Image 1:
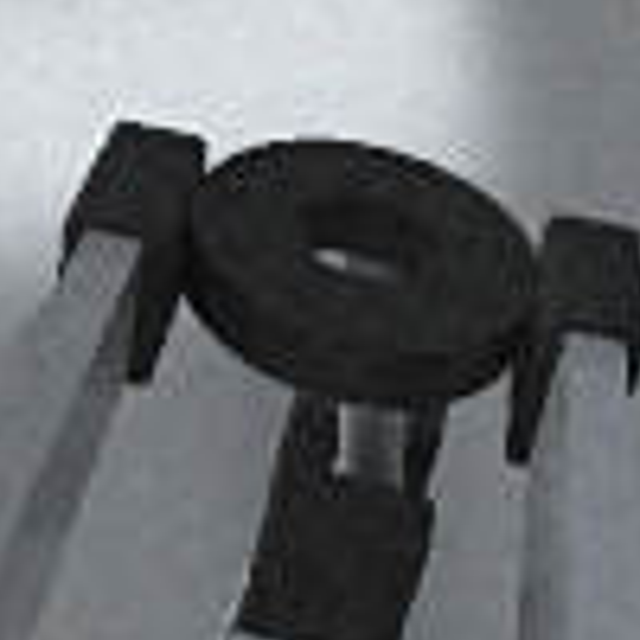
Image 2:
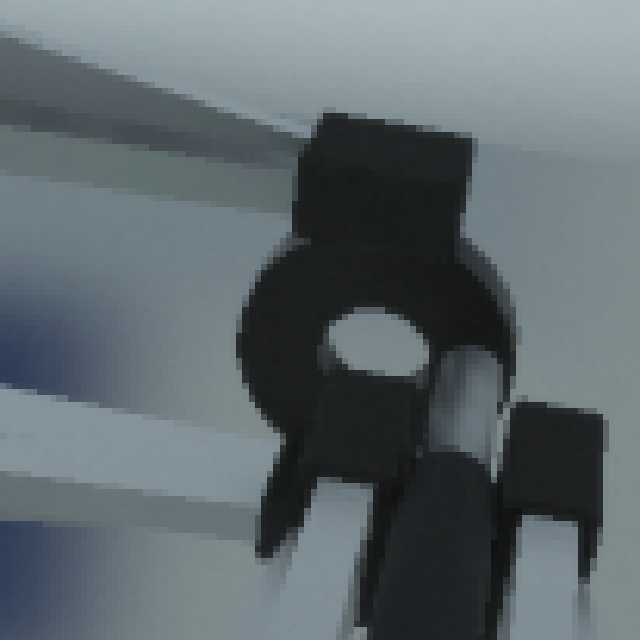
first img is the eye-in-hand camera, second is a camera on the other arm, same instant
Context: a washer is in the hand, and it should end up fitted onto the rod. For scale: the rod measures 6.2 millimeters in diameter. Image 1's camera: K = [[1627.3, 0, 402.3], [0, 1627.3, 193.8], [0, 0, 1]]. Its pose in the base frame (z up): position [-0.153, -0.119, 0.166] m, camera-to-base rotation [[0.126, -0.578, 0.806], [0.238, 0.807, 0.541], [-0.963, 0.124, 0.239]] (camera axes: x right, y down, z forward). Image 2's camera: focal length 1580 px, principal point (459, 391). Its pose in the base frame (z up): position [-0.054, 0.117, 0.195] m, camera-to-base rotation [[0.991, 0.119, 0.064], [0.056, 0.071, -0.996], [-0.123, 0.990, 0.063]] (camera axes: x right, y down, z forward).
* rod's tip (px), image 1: (378, 258)
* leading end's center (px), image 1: (353, 294)
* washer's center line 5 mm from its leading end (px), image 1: (366, 244)
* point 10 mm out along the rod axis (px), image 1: (381, 158)
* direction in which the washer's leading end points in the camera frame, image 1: [-0.23, 0.82, 0.52]
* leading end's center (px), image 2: (374, 359)
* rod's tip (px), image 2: (470, 375)
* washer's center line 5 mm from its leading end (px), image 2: (381, 336)
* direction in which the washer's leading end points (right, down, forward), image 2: [-0.09, 0.50, -0.86]
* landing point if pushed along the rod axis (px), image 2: (371, 368)
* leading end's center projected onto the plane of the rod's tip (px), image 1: (352, 322)

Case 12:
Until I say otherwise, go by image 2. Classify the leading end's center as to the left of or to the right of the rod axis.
left

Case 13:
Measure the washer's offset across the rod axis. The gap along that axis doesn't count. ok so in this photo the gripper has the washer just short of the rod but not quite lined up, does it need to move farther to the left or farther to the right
farther to the right

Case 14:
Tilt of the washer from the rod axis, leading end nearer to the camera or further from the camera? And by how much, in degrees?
11 degrees further
